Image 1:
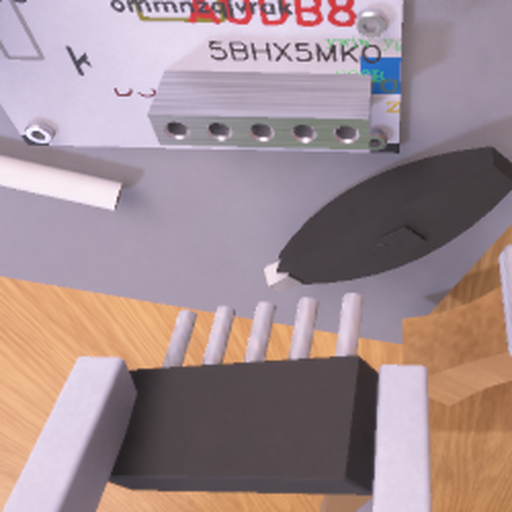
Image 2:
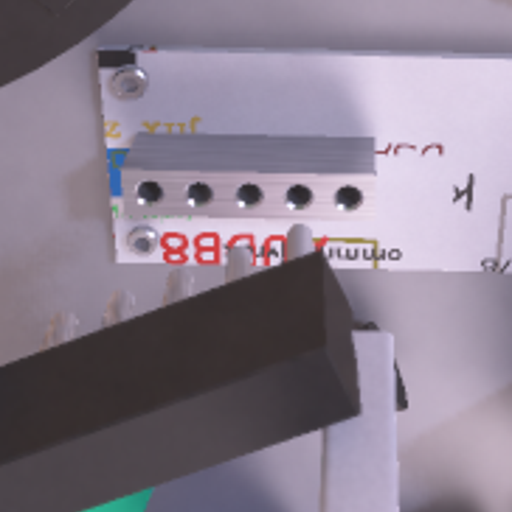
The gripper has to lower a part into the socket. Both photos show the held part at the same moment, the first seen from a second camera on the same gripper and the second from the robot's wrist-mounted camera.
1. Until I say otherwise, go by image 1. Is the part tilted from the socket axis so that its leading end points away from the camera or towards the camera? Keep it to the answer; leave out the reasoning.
towards
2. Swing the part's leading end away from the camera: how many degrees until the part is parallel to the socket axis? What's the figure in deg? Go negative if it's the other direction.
2.7
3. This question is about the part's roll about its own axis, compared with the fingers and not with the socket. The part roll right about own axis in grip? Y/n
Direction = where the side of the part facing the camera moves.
no
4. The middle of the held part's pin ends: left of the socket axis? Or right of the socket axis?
right
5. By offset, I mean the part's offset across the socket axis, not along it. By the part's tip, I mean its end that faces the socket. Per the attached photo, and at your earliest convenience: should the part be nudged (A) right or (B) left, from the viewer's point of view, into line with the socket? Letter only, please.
B
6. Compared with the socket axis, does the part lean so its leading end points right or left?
right
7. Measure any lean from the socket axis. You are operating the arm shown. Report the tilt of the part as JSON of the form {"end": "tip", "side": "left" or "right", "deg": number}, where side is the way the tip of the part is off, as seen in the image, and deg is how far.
{"end": "tip", "side": "right", "deg": 3.1}
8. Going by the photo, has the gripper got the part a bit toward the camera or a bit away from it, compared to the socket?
A bit away from the camera, 7.0 mm.
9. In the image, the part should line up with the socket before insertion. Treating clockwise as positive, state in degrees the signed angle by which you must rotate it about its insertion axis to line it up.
+22.7°
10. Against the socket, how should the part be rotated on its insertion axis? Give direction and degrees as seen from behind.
Clockwise 22.7°
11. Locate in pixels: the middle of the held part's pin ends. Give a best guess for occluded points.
(266, 305)
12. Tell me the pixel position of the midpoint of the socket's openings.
(261, 132)
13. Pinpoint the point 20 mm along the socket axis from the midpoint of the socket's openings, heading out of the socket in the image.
(242, 222)
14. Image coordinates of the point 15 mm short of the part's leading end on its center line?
(245, 400)
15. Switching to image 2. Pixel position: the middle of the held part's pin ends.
(180, 278)
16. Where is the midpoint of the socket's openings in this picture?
(248, 195)
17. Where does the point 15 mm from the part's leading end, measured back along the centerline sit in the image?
(162, 366)
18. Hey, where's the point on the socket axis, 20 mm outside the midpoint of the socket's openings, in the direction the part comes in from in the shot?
(231, 277)
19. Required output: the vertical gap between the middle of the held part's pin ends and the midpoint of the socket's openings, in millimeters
30.7
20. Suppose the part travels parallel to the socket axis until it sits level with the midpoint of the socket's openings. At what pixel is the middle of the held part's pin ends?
(218, 149)
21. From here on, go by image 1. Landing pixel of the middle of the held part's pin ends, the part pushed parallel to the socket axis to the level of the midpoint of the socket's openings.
(290, 161)
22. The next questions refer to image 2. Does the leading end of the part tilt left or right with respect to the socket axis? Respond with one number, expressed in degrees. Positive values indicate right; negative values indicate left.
-3.1
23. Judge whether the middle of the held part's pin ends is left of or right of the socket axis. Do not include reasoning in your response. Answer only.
left
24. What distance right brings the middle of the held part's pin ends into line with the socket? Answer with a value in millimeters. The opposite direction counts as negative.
6.4
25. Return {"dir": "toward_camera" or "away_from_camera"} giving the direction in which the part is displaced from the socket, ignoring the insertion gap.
{"dir": "toward_camera"}
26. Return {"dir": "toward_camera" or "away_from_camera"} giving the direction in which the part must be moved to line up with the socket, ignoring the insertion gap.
{"dir": "away_from_camera"}
